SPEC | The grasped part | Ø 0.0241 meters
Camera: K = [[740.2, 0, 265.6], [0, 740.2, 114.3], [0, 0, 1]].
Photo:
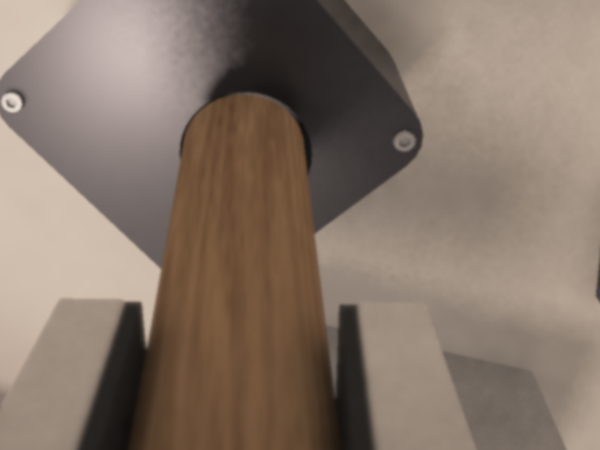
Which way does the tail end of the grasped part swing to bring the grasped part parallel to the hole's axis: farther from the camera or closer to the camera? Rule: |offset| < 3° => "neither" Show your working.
If it were straight, the grasped part would be seen about 24° from end-on
It's seen about 29° from end-on
Its tail end leans 29 - 24 = 5° farther from the camera, so its tip points closer to the camera
Final answer: Closer
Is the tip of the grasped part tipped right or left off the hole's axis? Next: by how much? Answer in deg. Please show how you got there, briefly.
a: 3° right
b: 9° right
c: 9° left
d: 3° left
Tip at [243, 144]
50 mm back along its center line: [239, 311]
If it were straight, that would be at [222, 286]
The difference has a component of 20.5 px right
At about 7.05 px/mm, that's 20.5 / 7.05 = 2.9 mm
Its tail end leans asin(2.9 / 50) = 3° that way, so its tip points left
Final answer: d
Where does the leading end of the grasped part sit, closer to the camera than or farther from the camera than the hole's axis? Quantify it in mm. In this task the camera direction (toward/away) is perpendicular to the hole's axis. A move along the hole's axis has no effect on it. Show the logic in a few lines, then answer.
Tip at [243, 144], hole at [245, 155]
Gap along the axis ≈ 9.5 mm
Pushed straight in, it lands at [246, 126]
Its miss has a component of 28.4 px closer to the camera
Scale that way ≈ 4.22 px/mm
Offset = 28.4 / 4.22 = 6.7 mm
Final answer: 6.7 mm closer
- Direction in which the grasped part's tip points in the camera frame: [-0.01, -0.44, 0.90]
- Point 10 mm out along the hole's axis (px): [242, 175]
